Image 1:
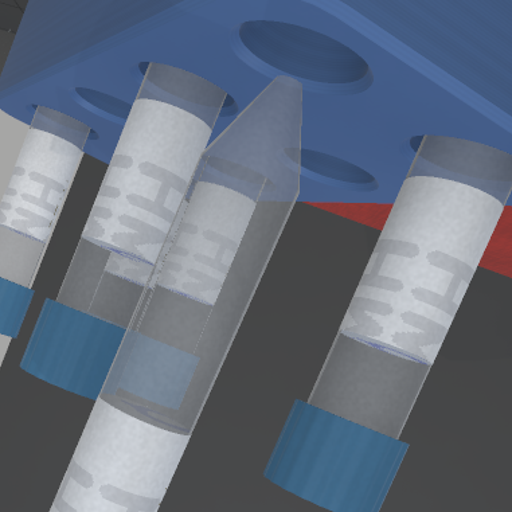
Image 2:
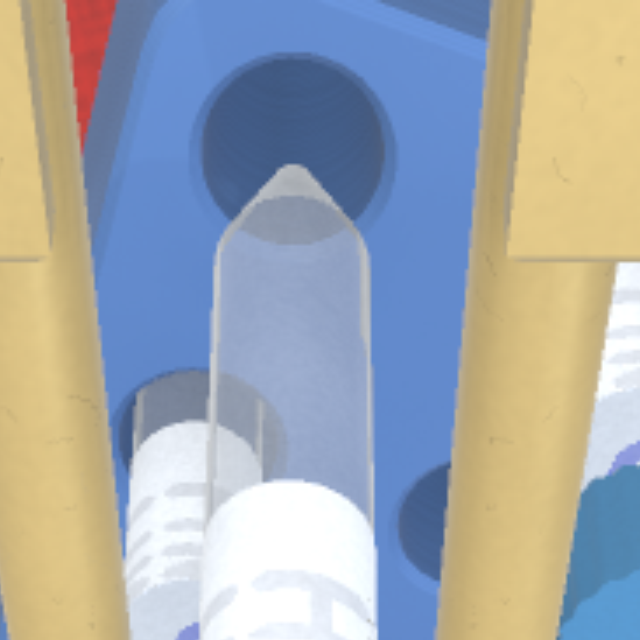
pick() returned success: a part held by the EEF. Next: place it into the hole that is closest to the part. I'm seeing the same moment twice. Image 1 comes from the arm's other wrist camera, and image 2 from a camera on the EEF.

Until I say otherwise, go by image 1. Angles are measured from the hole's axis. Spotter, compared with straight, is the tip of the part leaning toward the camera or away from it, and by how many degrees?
Toward the camera, 3°
